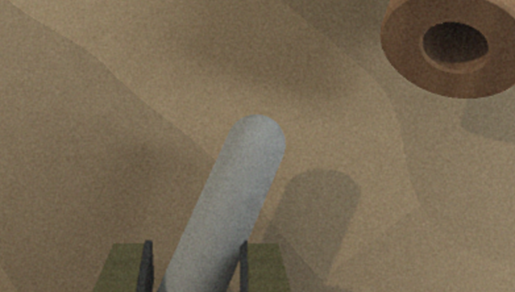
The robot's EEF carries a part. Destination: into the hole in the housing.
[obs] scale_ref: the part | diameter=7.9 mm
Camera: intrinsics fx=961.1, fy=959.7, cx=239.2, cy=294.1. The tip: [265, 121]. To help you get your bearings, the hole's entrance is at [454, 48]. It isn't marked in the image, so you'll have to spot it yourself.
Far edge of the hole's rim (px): [444, 69]
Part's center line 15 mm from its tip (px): [226, 212]
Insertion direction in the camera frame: [0.31, -0.85, 0.43]
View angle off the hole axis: 47°
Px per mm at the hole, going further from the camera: 5.5
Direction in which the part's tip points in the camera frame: [0.35, -0.85, 0.39]
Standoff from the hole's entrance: 12.7 mm
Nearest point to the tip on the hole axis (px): [432, 124]
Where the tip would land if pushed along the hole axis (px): [293, 52]

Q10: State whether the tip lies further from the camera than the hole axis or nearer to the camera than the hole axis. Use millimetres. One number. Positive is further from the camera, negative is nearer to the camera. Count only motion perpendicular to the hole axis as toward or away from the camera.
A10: 10.7

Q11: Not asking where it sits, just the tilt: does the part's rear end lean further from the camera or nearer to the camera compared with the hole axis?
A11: Further

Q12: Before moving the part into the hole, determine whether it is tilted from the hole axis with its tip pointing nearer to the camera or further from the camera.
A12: Nearer

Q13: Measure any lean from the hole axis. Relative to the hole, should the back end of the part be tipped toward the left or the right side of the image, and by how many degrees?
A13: Toward the right side, 2 degrees

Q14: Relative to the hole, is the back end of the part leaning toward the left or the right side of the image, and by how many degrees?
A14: Toward the left side, 2 degrees
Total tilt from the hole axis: 3°
